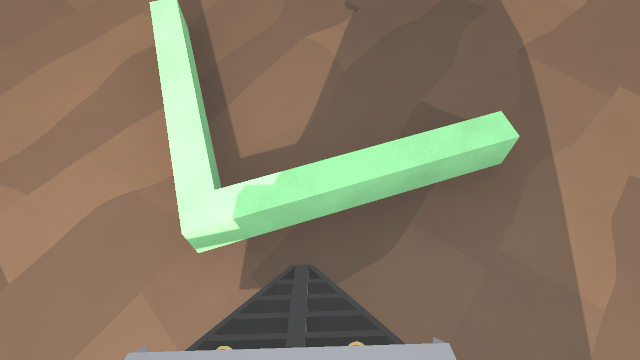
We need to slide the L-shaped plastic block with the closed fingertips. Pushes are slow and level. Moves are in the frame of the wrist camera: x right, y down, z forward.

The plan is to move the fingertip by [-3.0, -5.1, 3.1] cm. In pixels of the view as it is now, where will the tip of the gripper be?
[244, 158]

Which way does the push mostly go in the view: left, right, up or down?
up

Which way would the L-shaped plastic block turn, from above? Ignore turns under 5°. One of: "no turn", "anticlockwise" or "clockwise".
clockwise
